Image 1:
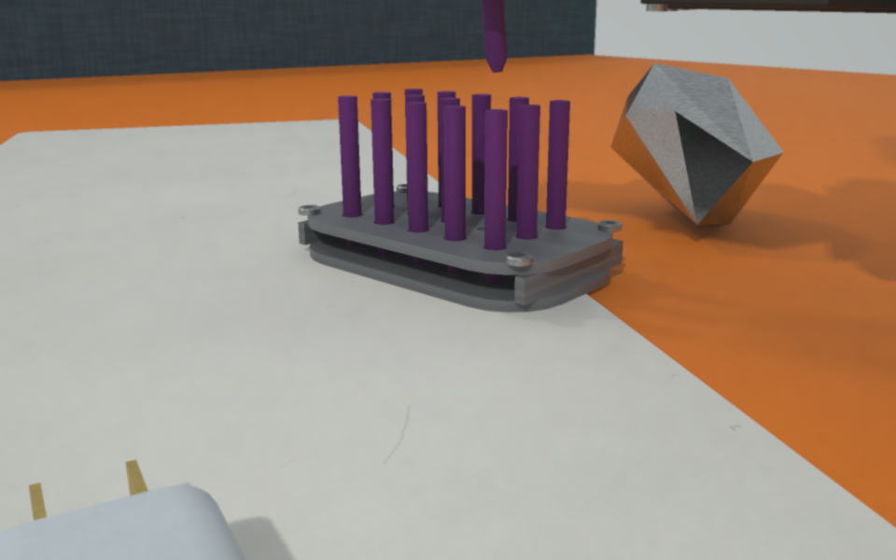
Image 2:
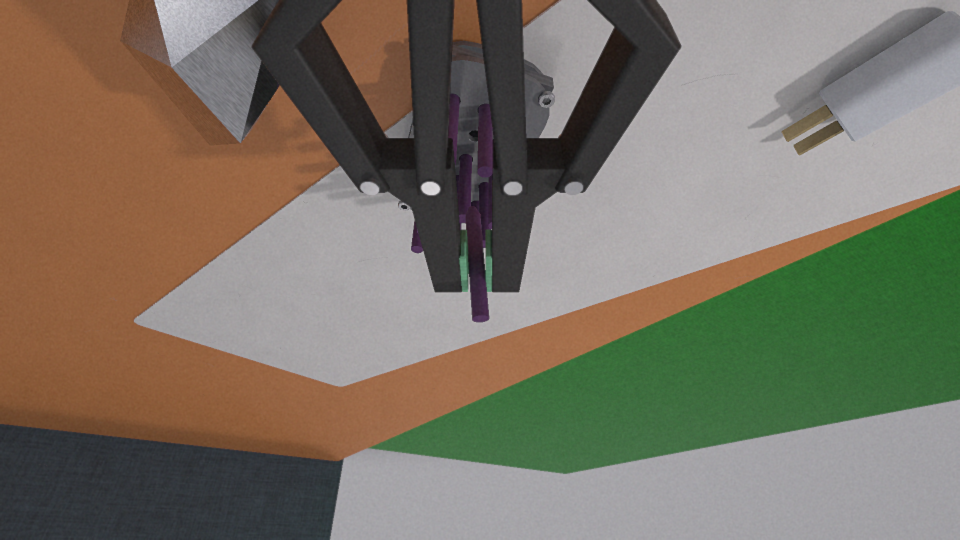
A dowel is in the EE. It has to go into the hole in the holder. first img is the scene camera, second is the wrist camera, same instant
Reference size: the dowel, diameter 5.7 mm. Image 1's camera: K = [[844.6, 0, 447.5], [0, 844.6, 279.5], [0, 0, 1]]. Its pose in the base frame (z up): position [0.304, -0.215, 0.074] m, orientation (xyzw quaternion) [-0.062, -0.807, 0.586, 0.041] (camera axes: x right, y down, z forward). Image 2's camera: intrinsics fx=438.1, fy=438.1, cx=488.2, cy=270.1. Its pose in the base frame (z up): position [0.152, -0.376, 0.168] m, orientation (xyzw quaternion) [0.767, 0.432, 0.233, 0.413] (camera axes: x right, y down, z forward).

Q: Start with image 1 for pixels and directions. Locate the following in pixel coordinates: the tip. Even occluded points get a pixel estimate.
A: (497, 71)
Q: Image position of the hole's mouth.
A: (487, 228)
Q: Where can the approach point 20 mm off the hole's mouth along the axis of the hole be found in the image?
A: (487, 159)
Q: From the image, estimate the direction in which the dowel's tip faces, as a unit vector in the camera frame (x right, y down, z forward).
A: [0.09, 0.93, 0.36]
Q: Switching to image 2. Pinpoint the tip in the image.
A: (472, 208)
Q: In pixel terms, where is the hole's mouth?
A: (475, 136)
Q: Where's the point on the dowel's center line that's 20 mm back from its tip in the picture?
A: (475, 252)
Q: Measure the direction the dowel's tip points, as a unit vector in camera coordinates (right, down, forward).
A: [-0.08, -0.86, 0.50]
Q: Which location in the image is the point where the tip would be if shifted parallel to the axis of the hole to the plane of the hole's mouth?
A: (474, 131)
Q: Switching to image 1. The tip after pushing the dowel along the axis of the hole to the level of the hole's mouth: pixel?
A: (495, 228)
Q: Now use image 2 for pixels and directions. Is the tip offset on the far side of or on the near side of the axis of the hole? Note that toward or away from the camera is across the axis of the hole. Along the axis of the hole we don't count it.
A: near side
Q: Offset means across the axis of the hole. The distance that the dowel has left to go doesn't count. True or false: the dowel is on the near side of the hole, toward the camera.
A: True
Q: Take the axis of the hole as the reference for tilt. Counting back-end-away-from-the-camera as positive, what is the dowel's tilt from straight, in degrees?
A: 3 degrees
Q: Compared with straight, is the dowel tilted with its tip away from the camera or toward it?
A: It's tilted with its tip toward the camera.
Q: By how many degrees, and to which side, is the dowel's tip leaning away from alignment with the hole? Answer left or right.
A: 5 degrees, left
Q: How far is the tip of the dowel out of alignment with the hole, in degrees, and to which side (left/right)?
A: 5 degrees, left
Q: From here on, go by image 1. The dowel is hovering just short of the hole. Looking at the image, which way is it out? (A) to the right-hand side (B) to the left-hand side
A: A
